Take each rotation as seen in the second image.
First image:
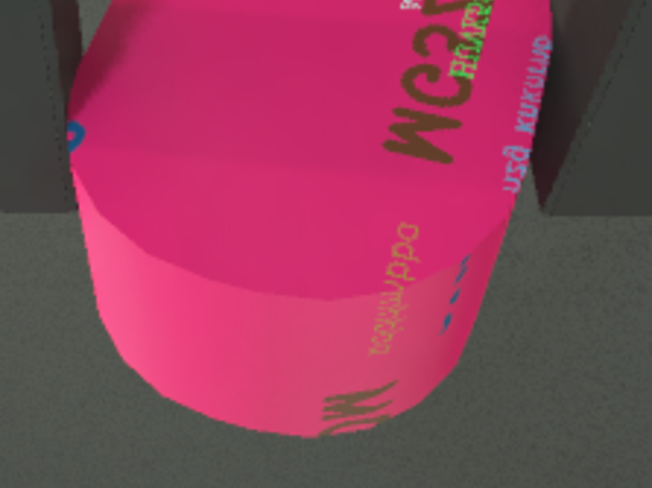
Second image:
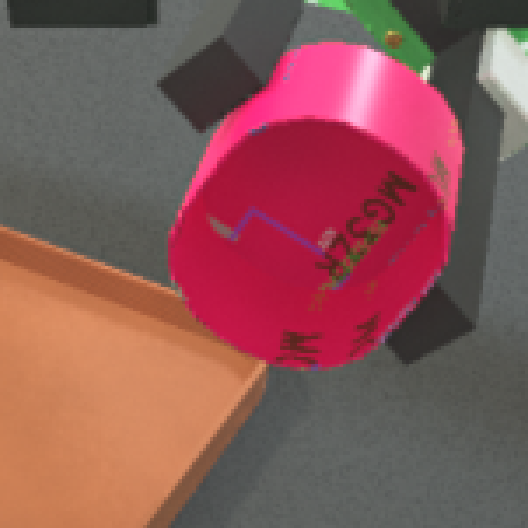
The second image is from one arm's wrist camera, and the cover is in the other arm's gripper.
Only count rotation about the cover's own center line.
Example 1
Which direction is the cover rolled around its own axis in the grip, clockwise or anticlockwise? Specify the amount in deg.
18 degrees anticlockwise
